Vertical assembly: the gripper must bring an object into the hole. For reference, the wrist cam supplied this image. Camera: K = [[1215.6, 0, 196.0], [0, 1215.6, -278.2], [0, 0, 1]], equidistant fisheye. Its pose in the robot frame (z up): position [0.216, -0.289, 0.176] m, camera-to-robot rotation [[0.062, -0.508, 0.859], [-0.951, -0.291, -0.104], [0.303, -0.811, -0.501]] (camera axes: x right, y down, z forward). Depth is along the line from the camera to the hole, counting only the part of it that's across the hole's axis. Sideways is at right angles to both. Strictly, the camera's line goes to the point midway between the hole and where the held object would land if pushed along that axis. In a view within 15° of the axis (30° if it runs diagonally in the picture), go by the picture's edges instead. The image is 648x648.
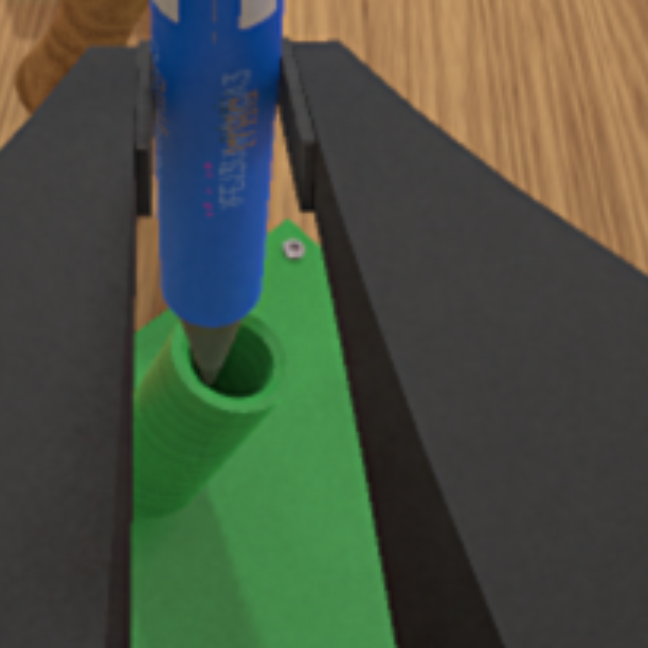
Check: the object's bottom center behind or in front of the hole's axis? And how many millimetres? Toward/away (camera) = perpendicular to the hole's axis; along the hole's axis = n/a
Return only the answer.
8 mm in front
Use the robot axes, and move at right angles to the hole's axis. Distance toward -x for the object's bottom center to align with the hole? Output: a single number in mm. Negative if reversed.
-7
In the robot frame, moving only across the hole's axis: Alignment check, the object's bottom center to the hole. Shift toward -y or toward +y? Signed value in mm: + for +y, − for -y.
-4
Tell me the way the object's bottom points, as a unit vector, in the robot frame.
[0.04, -0.30, -0.95]
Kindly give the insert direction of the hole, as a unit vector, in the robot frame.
[0.00, 0.00, -1.00]
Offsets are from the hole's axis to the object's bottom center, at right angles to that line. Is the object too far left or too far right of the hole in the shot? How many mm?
Left, 1 mm
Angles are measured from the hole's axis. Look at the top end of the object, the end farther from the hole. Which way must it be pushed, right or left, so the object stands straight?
Right
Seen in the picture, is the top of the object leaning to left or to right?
left
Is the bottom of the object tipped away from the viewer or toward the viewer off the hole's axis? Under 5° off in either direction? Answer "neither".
Away
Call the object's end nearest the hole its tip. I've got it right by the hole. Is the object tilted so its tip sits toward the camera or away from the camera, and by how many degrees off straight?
Tip away from the camera, 10°
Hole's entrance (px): (234, 355)
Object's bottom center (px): (209, 380)
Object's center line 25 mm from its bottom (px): (211, 278)
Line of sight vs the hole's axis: 34°
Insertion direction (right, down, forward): [-0.30, 0.81, 0.50]
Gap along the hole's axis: 4 mm
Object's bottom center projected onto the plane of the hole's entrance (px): (198, 394)
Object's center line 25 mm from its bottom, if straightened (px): (283, 279)
